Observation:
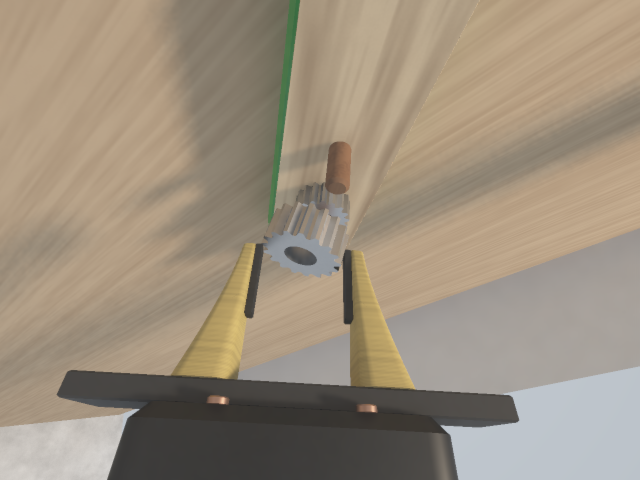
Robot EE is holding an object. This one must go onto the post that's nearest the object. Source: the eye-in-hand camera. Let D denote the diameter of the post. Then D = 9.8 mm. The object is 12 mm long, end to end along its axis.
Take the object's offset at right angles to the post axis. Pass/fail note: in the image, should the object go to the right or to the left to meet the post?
To the right
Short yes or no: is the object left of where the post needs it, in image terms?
Yes
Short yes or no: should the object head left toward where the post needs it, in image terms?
No
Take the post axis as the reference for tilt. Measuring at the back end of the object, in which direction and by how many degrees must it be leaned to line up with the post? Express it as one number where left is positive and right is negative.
-10°
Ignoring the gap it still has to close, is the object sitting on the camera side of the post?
No
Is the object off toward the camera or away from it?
away
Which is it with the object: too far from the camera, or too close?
Too far from the camera, 2.0 mm.
